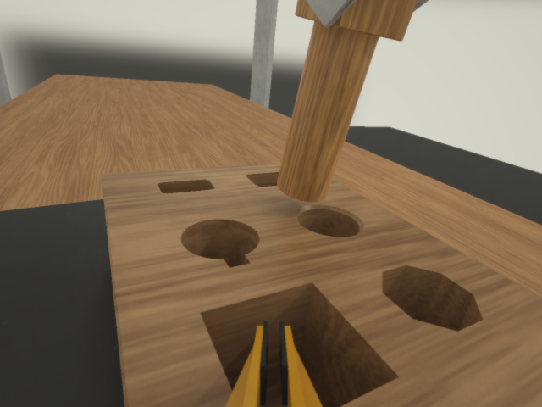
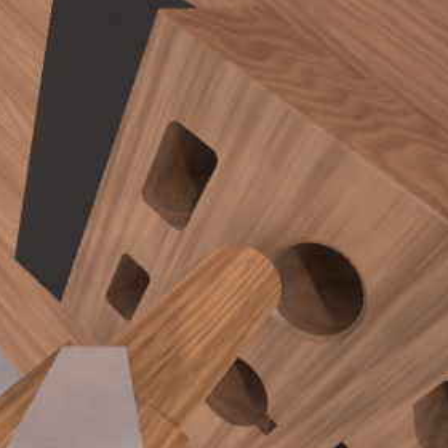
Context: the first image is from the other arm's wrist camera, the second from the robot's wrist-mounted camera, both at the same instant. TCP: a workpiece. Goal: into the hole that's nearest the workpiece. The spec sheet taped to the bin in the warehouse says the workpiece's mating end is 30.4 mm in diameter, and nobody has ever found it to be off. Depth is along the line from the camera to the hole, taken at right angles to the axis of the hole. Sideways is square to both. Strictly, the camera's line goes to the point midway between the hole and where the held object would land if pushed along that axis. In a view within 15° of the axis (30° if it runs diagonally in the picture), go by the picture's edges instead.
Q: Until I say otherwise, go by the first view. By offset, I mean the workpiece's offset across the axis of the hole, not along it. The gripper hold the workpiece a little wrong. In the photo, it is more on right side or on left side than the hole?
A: Left side

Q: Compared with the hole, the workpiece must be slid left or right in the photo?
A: Right

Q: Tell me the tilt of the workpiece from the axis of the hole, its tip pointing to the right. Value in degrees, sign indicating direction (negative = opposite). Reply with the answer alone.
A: -7

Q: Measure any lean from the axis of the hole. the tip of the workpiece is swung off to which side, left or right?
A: left

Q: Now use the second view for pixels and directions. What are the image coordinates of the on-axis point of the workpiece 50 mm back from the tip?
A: (173, 355)

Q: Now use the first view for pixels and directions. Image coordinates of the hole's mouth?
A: (329, 219)

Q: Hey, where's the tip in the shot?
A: (301, 187)

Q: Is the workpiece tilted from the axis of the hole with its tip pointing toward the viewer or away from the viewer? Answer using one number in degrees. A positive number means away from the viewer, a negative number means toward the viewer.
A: 6

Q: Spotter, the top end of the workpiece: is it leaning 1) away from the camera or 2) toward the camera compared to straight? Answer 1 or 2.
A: 2

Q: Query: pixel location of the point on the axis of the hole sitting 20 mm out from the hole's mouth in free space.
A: (335, 186)

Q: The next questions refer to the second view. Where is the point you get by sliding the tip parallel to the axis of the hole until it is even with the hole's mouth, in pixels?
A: (258, 272)

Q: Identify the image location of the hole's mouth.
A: (310, 292)

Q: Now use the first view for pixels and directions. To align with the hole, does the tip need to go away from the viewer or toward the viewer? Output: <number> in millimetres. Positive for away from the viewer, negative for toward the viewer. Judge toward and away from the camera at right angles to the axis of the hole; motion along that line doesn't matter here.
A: -11

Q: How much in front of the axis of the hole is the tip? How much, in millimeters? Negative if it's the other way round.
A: -11

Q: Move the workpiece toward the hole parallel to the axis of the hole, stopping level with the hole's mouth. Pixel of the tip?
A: (299, 206)

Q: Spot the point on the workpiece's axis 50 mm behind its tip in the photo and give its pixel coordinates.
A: (325, 104)

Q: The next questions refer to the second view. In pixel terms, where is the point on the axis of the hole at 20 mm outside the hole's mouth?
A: (283, 313)

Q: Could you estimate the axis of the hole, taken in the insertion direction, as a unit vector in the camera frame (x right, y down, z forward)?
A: [0.67, -0.39, 0.64]

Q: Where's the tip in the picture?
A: (240, 283)

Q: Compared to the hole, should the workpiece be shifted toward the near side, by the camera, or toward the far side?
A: Toward the near side, 13 mm.
